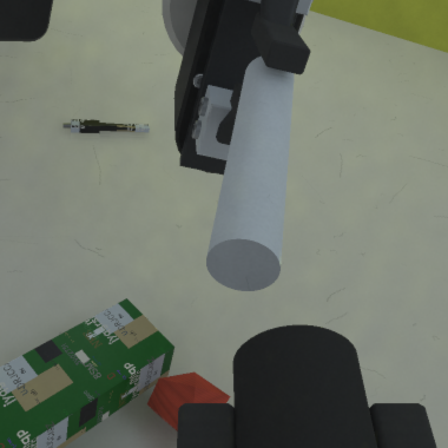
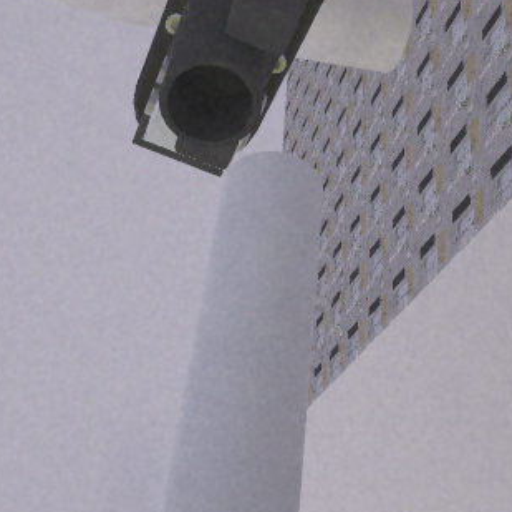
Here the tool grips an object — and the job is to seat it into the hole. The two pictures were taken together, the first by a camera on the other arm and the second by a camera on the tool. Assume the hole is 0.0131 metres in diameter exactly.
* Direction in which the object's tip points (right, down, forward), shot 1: [-0.15, 0.58, -0.80]
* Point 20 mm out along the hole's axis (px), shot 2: (190, 177)
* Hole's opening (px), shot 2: (209, 104)
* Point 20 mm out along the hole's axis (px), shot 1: (280, 243)
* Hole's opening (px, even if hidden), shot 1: (294, 359)

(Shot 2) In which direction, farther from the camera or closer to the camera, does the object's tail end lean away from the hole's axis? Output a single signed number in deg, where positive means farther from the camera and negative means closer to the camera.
9
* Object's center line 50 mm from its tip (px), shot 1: (264, 109)

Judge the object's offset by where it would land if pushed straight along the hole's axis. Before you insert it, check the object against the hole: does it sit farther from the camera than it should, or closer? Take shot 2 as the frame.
Closer

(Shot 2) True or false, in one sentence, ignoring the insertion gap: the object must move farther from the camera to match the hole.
True, it must move farther from the camera.
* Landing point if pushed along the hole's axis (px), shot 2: (282, 99)
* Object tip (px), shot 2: (272, 189)
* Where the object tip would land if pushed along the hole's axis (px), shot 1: (250, 399)
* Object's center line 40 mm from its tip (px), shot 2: (235, 470)
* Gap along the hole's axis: 23.7 mm
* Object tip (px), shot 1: (242, 266)

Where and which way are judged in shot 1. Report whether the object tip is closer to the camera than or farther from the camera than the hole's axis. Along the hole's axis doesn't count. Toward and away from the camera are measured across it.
Farther

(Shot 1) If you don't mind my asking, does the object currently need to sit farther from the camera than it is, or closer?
closer
